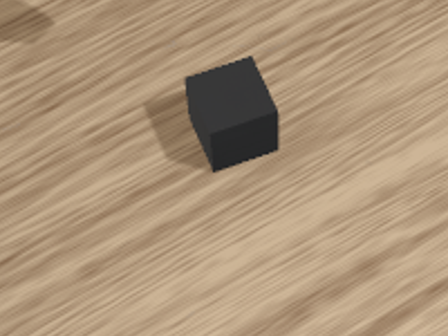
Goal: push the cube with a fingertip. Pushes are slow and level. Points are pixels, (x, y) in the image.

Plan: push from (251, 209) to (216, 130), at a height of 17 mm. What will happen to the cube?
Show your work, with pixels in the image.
In the image, it goes mostly up.
The center of mass is at (232, 114).
The push's line passes left of the center of mass.
Pushing up, left of the center of mass, turns it clockwise.
Answer: It slides, and turns clockwise by about 30° (seen from above).
